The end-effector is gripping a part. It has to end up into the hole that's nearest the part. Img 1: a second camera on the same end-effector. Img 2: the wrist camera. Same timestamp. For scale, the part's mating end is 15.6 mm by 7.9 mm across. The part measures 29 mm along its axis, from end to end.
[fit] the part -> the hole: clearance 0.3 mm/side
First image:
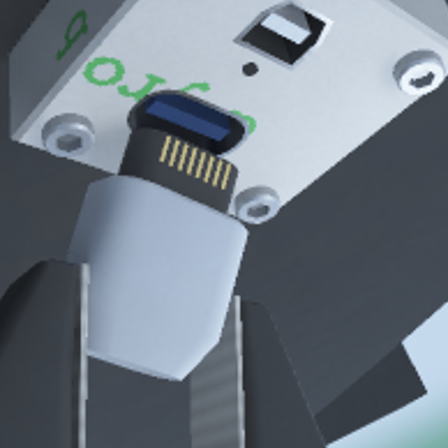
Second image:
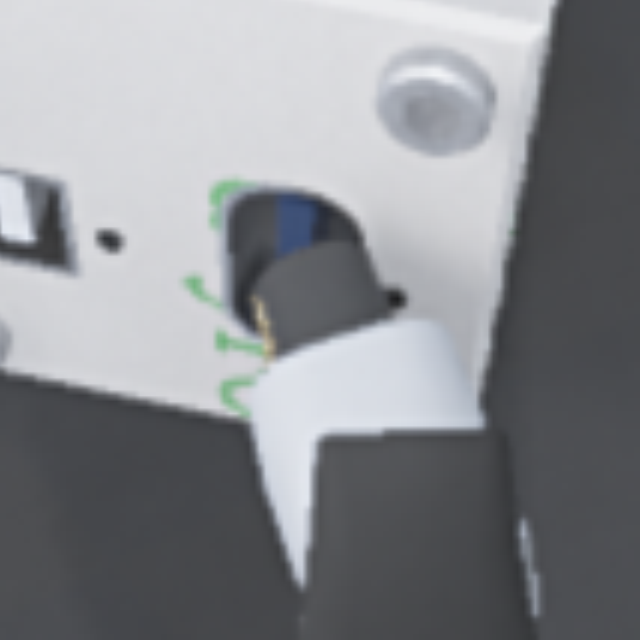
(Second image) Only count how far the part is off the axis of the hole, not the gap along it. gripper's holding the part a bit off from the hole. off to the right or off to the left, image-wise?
to the right
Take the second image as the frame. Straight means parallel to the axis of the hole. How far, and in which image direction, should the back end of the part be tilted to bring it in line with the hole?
30° to the left
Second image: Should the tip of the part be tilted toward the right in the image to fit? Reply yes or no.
yes
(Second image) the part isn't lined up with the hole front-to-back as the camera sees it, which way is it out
forward, toward the camera
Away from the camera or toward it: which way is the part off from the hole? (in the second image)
toward
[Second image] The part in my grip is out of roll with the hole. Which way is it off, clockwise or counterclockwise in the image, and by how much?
Counterclockwise, by 5°.
